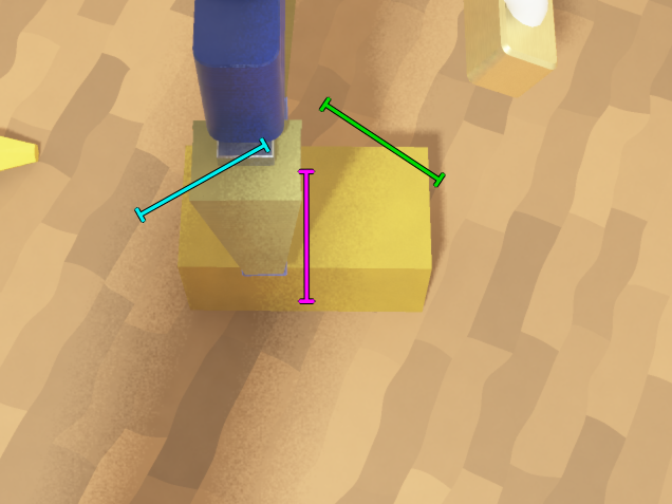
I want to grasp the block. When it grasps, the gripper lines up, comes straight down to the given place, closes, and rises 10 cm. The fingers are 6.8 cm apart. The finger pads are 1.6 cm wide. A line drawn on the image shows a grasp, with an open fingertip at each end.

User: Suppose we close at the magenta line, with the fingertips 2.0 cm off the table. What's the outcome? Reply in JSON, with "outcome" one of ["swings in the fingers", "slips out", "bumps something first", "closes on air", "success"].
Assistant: {"outcome": "success"}
